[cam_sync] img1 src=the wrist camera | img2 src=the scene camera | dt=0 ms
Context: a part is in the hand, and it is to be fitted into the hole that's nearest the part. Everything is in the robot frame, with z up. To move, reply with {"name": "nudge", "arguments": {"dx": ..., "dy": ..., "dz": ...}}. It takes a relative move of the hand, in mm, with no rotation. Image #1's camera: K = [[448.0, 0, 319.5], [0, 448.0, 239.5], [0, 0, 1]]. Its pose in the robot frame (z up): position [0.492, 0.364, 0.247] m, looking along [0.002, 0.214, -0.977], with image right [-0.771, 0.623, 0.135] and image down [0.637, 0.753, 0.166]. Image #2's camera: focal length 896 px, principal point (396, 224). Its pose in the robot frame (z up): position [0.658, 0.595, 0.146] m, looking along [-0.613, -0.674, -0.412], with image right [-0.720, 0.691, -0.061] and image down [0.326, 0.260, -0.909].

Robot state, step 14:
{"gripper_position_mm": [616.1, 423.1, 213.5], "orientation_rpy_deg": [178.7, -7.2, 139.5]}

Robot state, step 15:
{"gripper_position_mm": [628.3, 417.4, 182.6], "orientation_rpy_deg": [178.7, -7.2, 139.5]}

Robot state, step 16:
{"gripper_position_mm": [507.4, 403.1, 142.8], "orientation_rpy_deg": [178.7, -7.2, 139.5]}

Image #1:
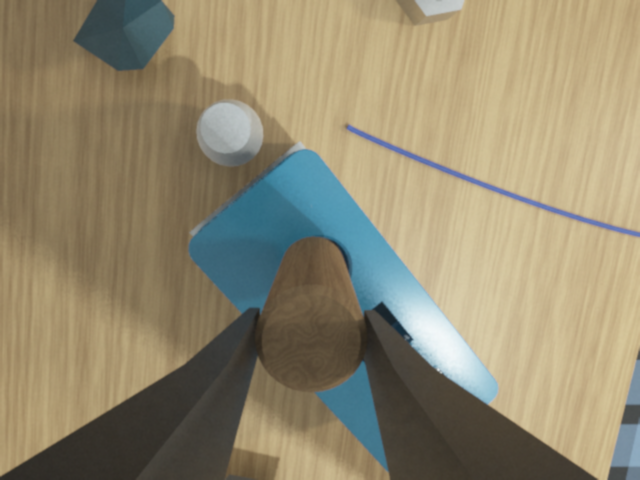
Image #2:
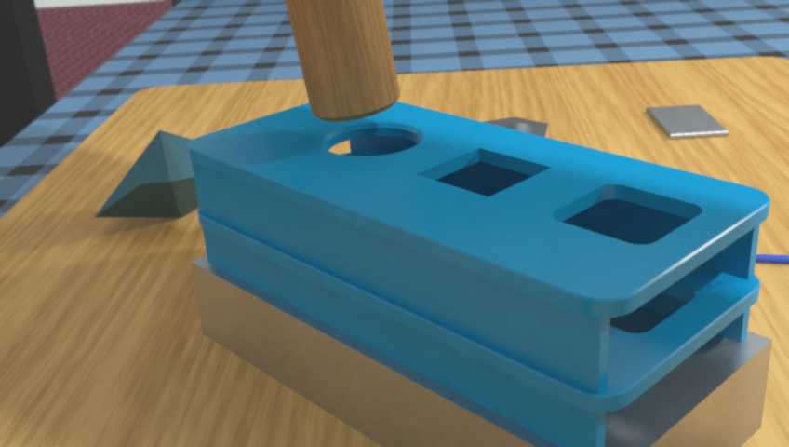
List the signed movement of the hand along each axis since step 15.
[-120.9, -14.3, -39.8]
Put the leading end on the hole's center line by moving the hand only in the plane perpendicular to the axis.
{"name": "nudge", "arguments": {"dx": -1.1, "dy": 4.3, "dz": 0.0}}
